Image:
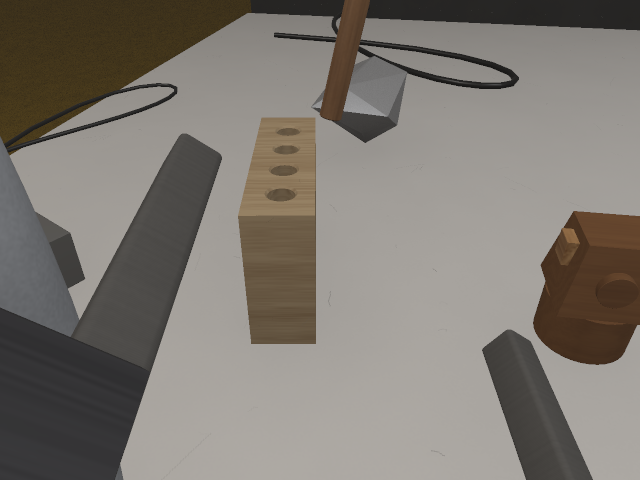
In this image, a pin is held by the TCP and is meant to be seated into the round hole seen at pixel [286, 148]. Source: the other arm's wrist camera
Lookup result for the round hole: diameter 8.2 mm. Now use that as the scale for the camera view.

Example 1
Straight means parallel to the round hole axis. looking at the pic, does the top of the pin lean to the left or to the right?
right
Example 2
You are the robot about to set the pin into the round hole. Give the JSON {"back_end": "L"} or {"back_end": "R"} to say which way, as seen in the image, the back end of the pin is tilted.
{"back_end": "R"}
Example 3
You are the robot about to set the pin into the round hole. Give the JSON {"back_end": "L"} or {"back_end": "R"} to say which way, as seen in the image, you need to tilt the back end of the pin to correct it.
{"back_end": "L"}
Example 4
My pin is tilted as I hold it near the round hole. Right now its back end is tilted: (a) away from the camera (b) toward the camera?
a
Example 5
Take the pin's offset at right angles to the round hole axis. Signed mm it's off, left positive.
-15 mm
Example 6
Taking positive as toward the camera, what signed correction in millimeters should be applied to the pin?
+2 mm
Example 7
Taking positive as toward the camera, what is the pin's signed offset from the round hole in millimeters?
-2 mm
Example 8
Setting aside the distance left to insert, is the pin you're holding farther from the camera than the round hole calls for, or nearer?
Farther
